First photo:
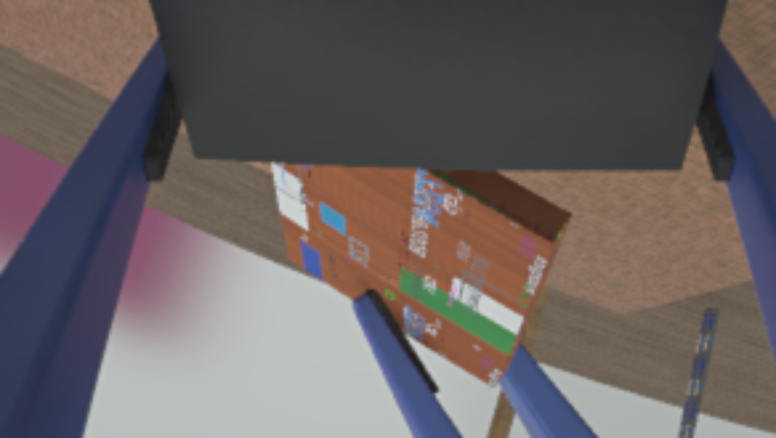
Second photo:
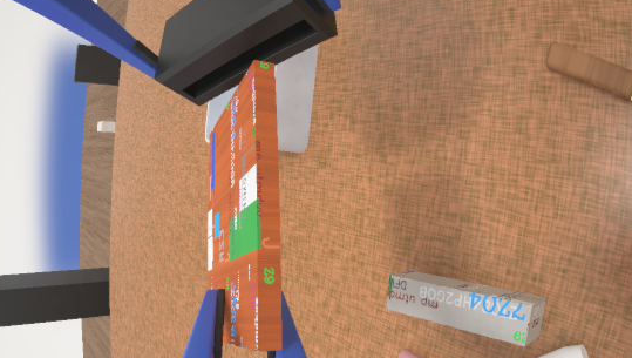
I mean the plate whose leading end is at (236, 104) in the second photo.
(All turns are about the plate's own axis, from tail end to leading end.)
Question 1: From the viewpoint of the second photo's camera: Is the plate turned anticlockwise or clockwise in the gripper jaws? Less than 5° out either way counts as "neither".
clockwise
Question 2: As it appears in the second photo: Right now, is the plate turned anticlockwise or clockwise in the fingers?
clockwise
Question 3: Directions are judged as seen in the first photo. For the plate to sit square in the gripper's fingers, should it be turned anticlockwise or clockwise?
clockwise
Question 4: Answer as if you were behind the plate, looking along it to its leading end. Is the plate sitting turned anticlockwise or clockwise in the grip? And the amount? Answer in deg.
clockwise, 17°
